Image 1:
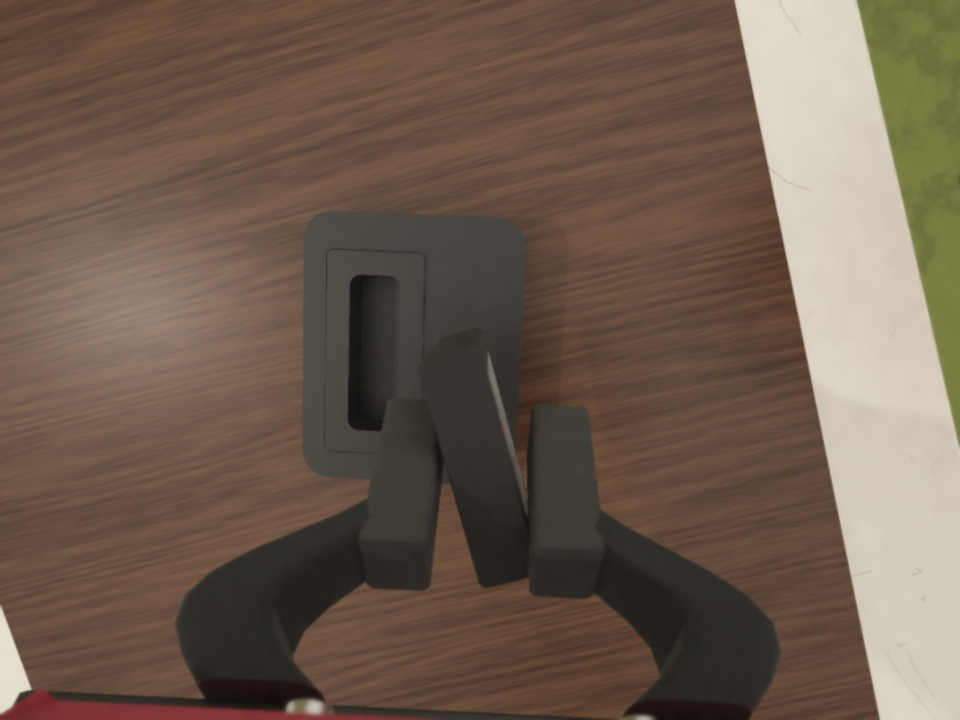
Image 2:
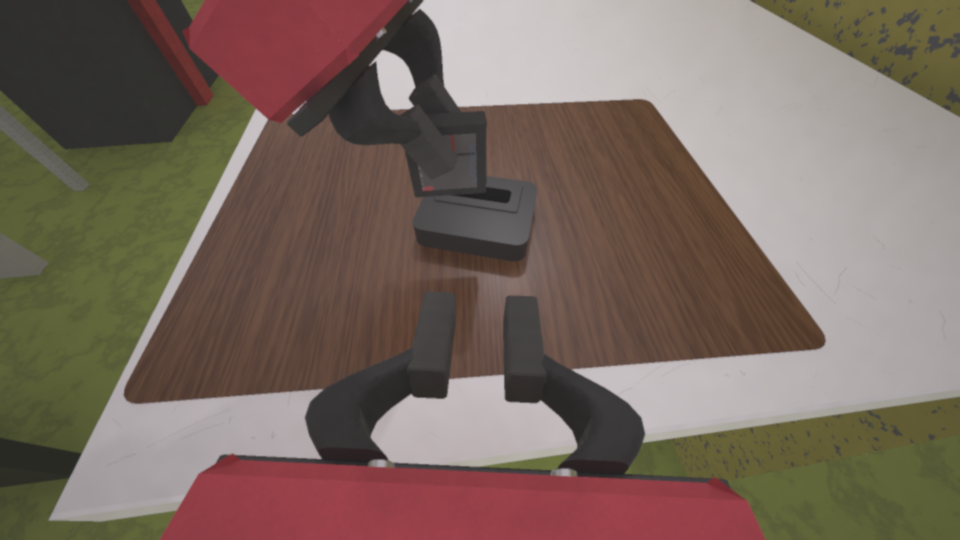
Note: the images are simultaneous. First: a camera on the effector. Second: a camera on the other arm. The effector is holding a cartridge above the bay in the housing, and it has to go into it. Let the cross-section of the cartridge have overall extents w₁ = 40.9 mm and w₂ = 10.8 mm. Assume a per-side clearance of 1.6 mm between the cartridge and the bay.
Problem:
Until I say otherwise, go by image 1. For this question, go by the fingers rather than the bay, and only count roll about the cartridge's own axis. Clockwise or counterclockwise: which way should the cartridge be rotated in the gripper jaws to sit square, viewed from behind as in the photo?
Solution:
Clockwise
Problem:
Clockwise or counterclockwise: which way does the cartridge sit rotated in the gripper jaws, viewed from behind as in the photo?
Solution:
Counterclockwise
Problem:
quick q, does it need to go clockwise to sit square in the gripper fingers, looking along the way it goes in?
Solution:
yes
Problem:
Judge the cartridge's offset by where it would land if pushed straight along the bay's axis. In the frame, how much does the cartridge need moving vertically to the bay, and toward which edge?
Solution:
11.1 mm, toward the top edge
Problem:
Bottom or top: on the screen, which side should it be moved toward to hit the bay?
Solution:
top
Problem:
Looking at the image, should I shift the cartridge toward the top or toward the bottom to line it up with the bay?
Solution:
Shift it toward the top of the image.
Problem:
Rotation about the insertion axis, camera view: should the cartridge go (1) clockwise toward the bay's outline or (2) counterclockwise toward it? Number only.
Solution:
1
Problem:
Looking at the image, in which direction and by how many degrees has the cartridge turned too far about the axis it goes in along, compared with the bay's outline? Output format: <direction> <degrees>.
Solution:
counterclockwise 17.4
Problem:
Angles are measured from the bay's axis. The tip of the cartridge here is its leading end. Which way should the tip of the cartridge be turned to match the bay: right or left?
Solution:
Right
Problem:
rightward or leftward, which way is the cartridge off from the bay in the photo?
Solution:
rightward
